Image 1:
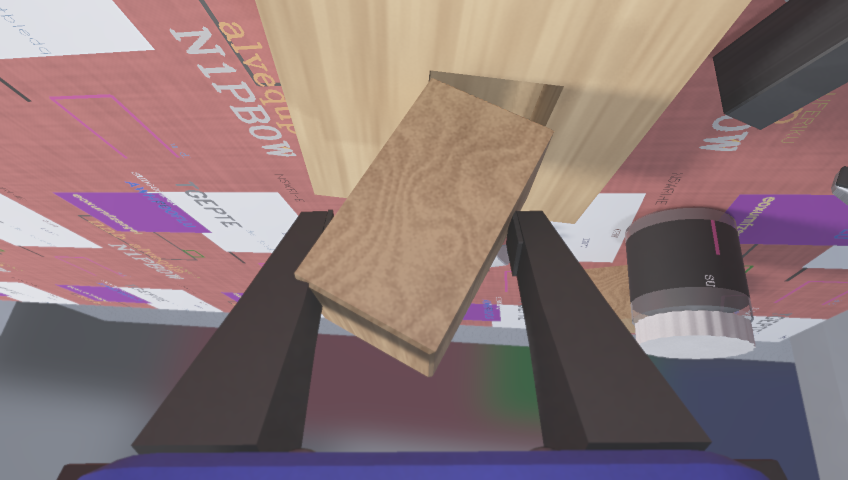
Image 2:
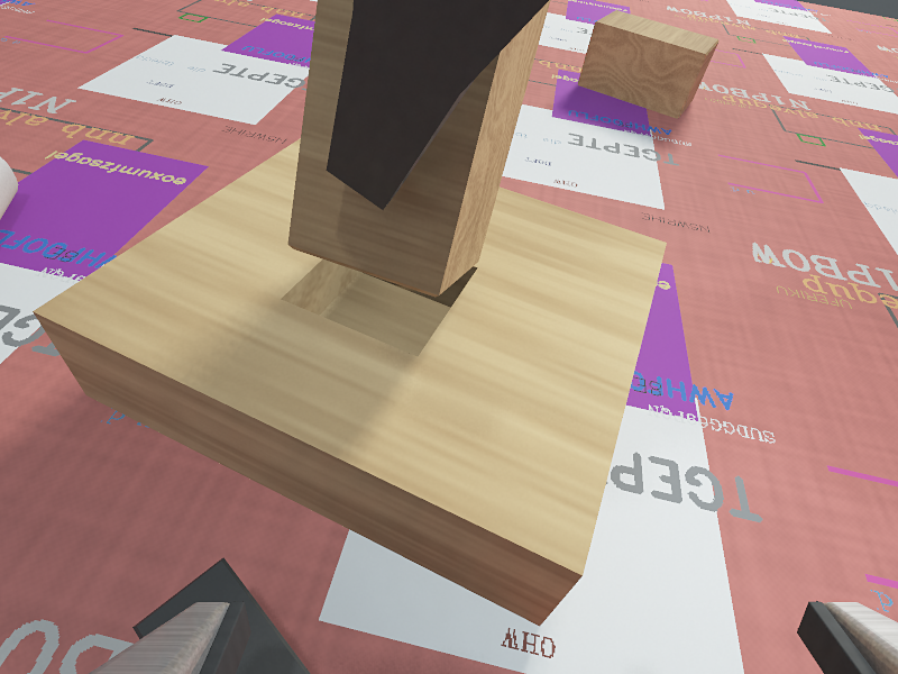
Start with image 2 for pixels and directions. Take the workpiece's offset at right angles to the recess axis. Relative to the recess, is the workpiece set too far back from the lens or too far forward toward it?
Too far forward toward the lens, 0.8 mm.
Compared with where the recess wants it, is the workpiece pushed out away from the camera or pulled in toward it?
Pulled in
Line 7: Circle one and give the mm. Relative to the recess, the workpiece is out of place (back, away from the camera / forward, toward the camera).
Forward, toward the camera, 0.8 mm
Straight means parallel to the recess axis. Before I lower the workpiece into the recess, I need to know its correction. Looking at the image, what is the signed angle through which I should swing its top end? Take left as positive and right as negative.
9°
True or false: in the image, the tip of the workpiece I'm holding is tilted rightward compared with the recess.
False
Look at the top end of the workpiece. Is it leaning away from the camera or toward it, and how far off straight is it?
Away from the camera, 22 degrees
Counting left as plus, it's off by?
-1.5 mm
